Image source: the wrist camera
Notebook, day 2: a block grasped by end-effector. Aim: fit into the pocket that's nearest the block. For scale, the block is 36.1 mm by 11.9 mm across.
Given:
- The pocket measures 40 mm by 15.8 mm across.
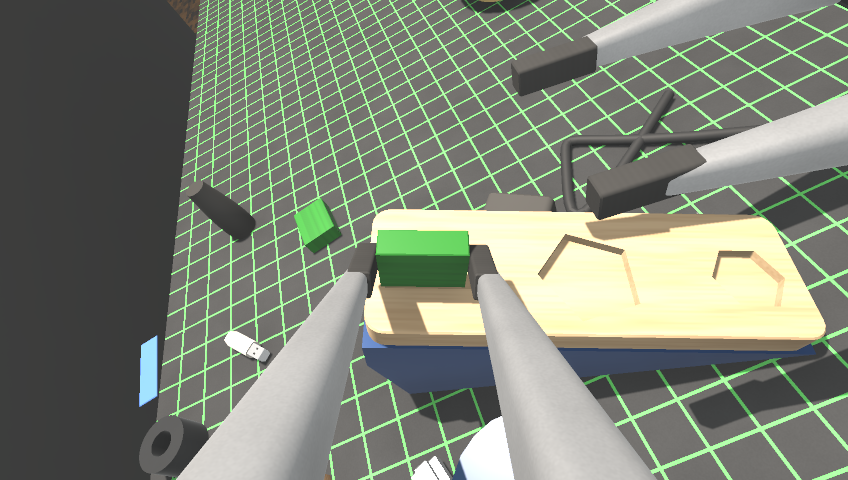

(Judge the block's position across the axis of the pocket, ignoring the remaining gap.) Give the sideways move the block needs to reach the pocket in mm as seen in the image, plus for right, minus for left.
+4 mm

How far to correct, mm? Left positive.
-4 mm

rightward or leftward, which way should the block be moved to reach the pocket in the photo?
rightward

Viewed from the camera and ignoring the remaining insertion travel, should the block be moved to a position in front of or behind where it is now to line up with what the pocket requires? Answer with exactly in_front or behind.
behind

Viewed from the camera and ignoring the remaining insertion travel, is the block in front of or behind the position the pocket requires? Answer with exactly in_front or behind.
in_front
